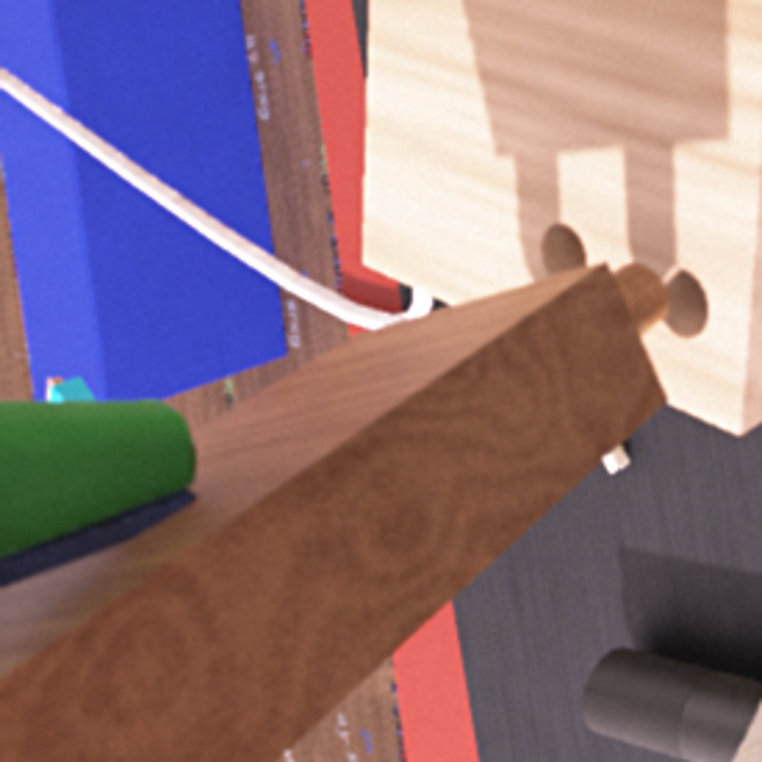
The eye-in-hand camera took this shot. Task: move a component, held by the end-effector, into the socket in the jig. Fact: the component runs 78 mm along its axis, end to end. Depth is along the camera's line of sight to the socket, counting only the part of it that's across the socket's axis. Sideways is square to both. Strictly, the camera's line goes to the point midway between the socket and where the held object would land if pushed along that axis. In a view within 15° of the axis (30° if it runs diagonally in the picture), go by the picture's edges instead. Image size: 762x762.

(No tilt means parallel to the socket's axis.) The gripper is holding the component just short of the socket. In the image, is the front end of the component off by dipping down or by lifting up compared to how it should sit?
up
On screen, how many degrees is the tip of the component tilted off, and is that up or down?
11°, up
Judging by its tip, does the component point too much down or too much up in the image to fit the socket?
up
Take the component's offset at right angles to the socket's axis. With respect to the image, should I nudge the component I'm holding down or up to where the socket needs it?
up
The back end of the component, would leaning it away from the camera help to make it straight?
Yes
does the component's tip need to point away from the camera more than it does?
no
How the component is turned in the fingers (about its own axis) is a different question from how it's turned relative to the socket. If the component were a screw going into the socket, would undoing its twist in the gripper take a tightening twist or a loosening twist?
It would take a tightening twist of 25 degrees.
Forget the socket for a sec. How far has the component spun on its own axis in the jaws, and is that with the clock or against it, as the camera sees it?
25 degrees against the clock
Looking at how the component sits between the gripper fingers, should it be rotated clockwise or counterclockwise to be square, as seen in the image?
Clockwise
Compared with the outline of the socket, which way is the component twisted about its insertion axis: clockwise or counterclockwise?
It's twisted counterclockwise.
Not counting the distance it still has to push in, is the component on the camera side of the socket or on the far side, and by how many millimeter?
On the far side, 5 mm.
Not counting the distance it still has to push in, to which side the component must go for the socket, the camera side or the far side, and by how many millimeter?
To the camera side, 5 mm.
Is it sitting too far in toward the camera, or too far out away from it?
Too far out away from it
